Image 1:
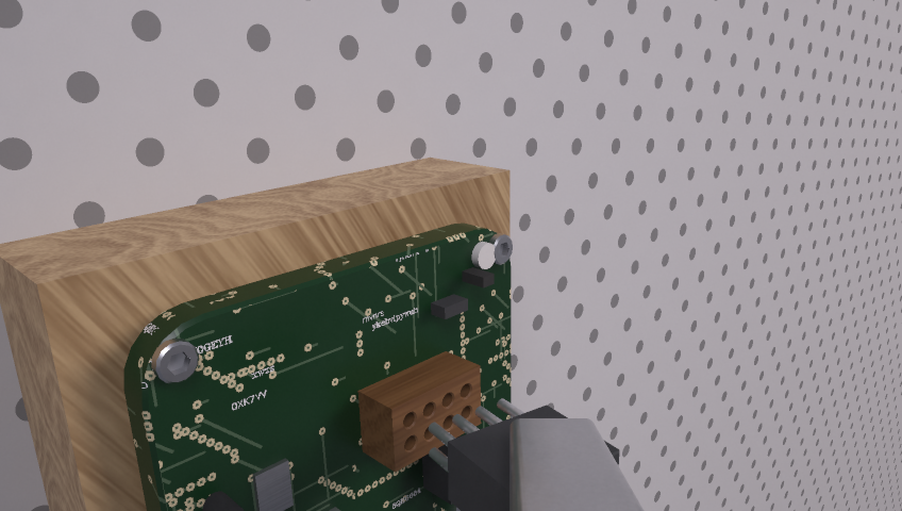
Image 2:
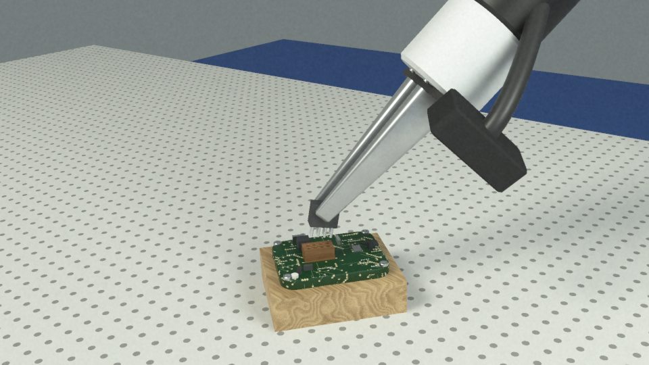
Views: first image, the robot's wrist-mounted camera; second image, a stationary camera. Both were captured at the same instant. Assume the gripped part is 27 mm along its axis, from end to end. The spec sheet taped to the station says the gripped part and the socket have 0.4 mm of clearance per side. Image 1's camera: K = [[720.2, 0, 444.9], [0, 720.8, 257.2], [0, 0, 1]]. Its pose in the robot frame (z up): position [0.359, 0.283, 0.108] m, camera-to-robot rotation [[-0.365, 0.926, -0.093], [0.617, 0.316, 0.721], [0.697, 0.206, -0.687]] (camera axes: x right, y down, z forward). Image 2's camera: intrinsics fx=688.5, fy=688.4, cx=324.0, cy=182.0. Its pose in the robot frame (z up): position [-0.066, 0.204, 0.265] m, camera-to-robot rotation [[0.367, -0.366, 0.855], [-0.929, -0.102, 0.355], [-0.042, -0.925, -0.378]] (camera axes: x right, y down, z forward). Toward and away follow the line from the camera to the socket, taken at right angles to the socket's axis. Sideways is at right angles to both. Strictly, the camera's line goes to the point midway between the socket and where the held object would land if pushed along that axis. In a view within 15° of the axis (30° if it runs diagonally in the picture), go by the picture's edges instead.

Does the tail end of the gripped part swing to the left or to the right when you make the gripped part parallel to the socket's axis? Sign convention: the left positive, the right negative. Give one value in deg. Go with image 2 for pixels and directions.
11
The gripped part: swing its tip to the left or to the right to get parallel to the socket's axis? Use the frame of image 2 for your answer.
right
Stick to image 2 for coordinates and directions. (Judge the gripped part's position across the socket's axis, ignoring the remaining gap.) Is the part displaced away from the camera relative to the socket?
No
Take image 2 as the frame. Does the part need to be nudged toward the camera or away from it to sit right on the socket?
Away from it
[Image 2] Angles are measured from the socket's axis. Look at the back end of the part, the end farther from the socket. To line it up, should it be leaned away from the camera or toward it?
Toward it
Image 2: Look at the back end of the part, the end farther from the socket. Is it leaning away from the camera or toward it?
Away
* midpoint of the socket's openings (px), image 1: (439, 416)
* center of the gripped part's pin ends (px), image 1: (468, 427)
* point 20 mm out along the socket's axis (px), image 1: (517, 457)
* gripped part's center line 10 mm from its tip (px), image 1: (501, 452)
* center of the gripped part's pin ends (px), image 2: (320, 235)
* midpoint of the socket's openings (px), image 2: (317, 245)
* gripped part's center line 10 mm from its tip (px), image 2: (322, 223)
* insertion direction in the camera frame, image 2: [0.04, 0.92, 0.38]
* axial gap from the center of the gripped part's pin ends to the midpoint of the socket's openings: 10.0 mm
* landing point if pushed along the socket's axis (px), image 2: (321, 246)
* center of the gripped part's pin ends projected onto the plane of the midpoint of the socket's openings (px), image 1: (431, 408)
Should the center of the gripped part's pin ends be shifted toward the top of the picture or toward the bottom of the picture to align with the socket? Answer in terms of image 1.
down
